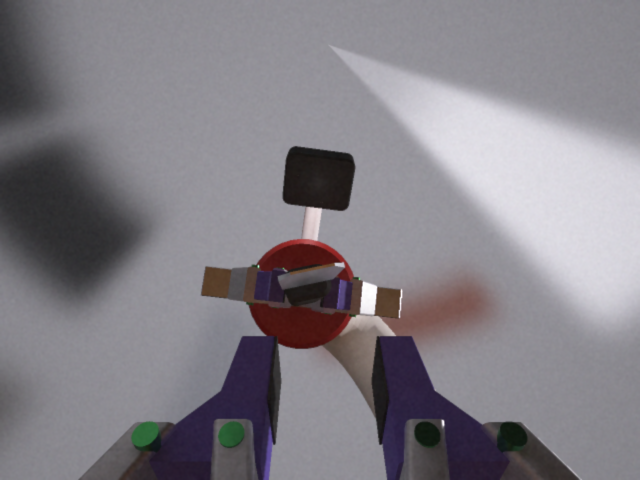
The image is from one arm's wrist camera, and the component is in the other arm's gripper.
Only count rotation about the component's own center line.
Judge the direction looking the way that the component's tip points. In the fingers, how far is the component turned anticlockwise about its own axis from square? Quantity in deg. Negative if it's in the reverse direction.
-19
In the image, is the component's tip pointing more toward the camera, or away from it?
Toward
